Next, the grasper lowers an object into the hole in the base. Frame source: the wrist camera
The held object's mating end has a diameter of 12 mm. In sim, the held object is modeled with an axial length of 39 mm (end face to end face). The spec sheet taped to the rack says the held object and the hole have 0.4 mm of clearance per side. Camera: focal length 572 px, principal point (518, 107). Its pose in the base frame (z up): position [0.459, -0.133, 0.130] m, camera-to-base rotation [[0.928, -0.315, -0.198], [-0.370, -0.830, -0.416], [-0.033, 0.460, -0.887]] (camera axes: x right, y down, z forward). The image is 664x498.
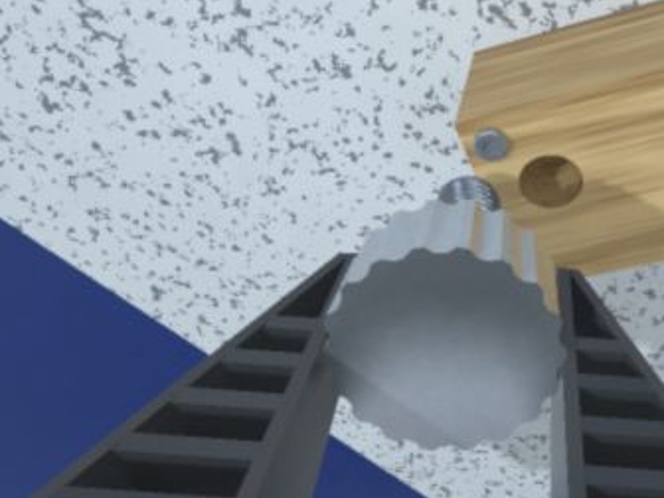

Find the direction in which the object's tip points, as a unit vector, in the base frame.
[-0.11, -0.15, -0.98]

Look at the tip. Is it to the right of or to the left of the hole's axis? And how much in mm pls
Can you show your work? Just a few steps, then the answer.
Tip at (469, 203), hole at (550, 182)
Gap along the axis ≈ 8.7 mm
Pushed straight in, it lands at (474, 176)
Its miss has a component of 76.6 px left
Scale that way ≈ 5.1 px/mm
Offset = 76.6 / 5.1 = 15.0 mm
=> Left, 15.0 mm

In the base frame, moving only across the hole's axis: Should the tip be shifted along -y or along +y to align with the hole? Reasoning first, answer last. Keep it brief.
Move right ≈ 15.0 mm, along [0.90, -0.43, 0.00]
Move to the far side ≈ 0.0 mm, along [-0.43, -0.90, 0.00]
y: 15.0 × -0.43 + 0.0 × -0.9 = -6.4 mm
=> -y

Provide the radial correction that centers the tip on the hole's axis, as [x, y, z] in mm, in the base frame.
[13.6, -6.5, 0.0]

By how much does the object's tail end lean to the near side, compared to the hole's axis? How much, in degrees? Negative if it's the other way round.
11

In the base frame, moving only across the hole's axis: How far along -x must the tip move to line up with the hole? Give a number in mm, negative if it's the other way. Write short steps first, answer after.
Move right ≈ 15.0 mm, along [0.90, -0.43, 0.00]
Move to the far side ≈ 0.0 mm, along [-0.43, -0.90, 0.00]
x: 15.0 × 0.9 + 0.0 × -0.43 = 13.5 mm
=> -13.5

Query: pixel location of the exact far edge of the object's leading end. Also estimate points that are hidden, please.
(468, 231)

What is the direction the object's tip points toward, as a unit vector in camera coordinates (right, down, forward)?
[-0.01, -0.29, 0.96]

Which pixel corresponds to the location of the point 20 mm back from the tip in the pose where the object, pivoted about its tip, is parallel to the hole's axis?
(455, 283)

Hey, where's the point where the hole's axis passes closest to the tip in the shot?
(551, 209)

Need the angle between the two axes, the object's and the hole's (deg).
11 degrees

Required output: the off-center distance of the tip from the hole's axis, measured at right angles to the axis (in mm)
15.0 mm
